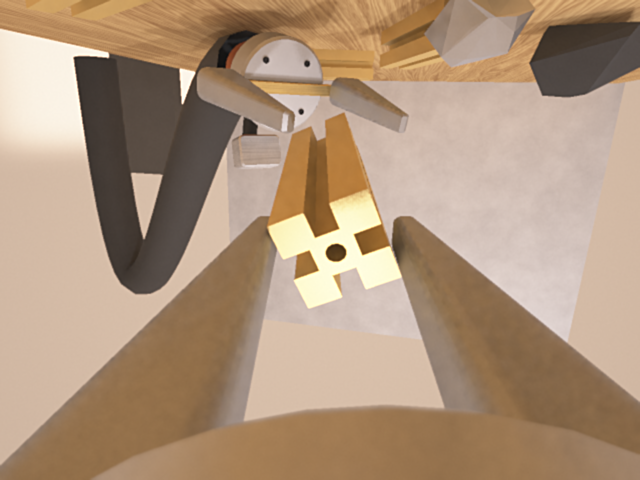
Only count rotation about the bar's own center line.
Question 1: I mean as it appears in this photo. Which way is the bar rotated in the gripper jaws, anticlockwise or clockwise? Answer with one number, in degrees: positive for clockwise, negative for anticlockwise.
-22.3

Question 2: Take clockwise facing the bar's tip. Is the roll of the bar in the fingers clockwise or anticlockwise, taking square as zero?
clockwise
